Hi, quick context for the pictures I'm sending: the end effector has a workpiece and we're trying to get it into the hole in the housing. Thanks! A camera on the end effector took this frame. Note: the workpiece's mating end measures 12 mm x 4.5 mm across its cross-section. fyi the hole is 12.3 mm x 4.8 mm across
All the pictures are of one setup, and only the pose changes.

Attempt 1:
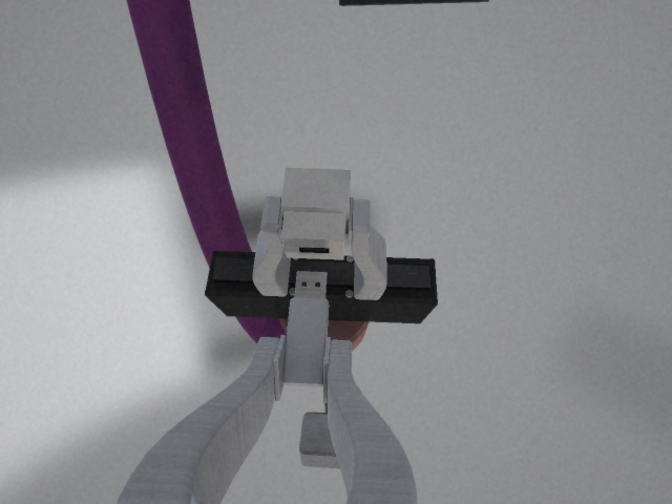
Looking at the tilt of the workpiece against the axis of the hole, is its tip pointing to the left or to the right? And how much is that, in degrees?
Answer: 0 degrees
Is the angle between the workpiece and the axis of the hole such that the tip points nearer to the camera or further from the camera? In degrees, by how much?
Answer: 0 degrees
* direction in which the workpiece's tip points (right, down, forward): [0.04, -0.89, 0.45]

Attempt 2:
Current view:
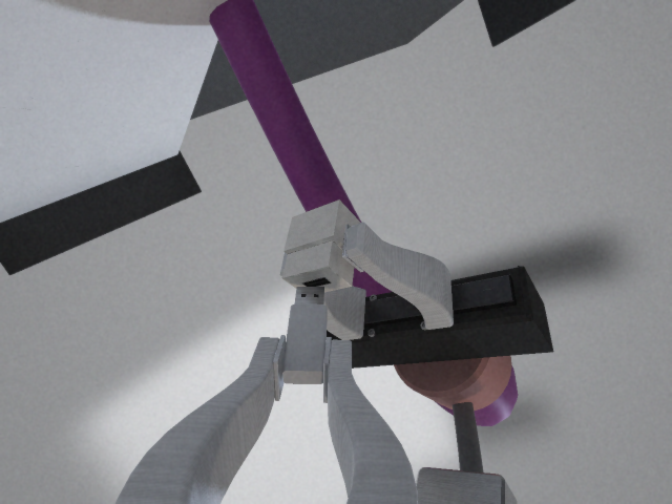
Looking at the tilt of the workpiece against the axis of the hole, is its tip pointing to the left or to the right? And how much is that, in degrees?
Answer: 4 degrees left
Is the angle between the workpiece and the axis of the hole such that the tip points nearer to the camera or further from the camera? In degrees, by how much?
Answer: 19 degrees further
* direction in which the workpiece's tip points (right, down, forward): [0.00, -0.63, 0.78]

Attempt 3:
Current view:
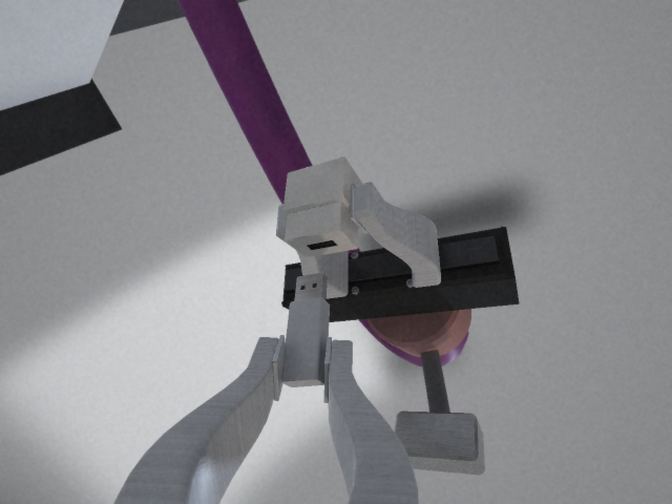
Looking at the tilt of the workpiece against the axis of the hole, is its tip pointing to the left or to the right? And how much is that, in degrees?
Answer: 0 degrees
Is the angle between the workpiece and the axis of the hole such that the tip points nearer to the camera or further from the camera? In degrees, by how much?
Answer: 7 degrees further
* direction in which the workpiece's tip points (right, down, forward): [0.03, -0.84, 0.55]

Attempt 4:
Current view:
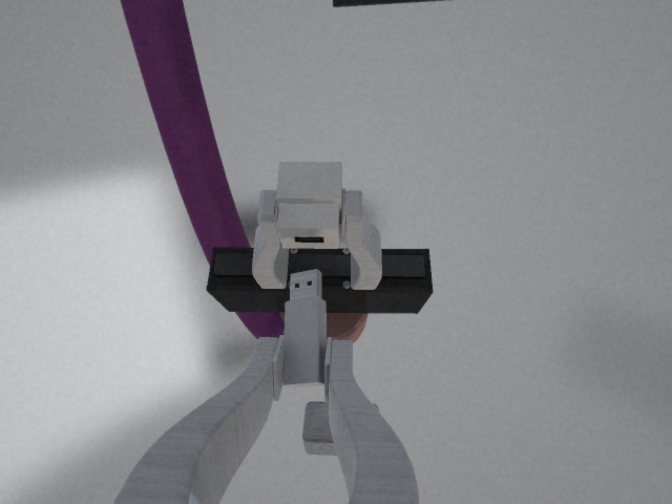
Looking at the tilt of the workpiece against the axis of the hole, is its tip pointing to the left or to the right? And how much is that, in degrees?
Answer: 2 degrees left
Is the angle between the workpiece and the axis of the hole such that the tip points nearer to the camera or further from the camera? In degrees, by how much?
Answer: 0 degrees
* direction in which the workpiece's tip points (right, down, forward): [-0.03, -0.90, 0.44]

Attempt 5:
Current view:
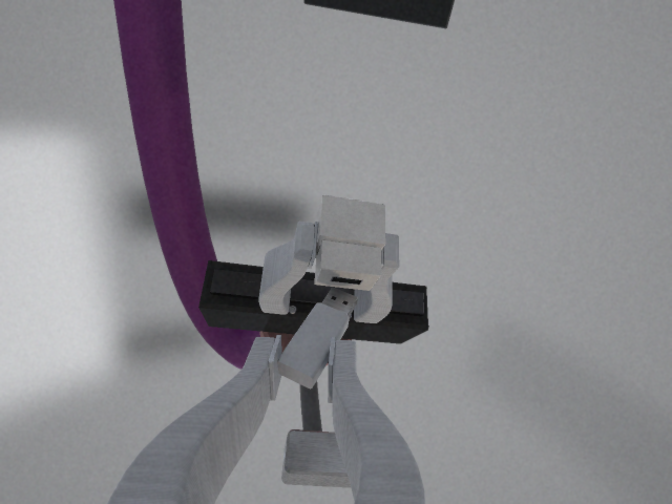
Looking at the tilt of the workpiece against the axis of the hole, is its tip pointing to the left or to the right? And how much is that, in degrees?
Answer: 22 degrees right
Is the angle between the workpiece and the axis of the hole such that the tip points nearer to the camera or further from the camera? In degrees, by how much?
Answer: 24 degrees further
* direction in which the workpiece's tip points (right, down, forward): [0.42, -0.57, 0.71]
